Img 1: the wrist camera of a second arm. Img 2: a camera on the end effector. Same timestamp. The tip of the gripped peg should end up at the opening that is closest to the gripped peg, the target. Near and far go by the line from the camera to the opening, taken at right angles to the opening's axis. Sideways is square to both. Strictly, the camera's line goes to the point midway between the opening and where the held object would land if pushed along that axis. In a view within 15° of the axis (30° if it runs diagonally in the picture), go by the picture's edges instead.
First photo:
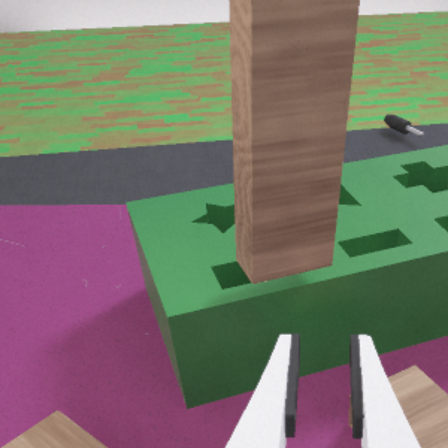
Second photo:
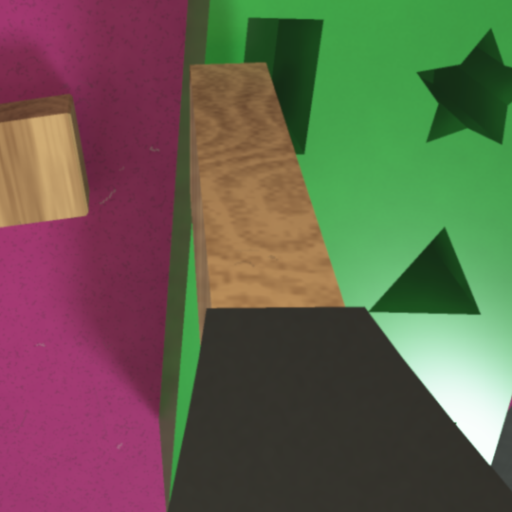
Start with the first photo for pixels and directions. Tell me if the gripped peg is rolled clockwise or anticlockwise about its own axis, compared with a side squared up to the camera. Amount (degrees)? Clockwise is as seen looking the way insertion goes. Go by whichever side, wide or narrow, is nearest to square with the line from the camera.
26 degrees anticlockwise

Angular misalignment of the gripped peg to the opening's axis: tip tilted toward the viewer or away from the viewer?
Away

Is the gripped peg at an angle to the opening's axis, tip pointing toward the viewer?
No

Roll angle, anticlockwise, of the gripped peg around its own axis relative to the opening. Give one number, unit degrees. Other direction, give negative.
4

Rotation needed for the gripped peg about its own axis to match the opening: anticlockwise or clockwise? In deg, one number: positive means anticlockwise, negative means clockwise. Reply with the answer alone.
-4

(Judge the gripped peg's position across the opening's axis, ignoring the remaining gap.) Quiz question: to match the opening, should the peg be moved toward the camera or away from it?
Away from it

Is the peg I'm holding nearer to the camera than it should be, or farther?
It's nearer than it should be.

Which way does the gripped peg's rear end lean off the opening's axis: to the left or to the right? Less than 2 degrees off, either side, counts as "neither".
Right

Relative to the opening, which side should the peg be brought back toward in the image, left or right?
Left
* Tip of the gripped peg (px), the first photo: (284, 264)
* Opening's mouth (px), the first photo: (256, 269)
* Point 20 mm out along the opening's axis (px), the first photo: (252, 225)
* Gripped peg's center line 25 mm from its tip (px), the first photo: (286, 207)
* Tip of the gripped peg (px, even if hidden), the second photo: (226, 130)
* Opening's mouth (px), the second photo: (277, 88)
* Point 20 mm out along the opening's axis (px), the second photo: (294, 117)
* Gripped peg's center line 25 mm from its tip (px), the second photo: (234, 179)
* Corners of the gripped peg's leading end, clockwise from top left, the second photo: (193, 66), (261, 64), (256, 188), (193, 190)
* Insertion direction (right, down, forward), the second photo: [0.01, -0.44, 0.90]
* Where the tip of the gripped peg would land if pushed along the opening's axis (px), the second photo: (221, 118)
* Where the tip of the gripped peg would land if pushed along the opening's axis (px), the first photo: (285, 281)
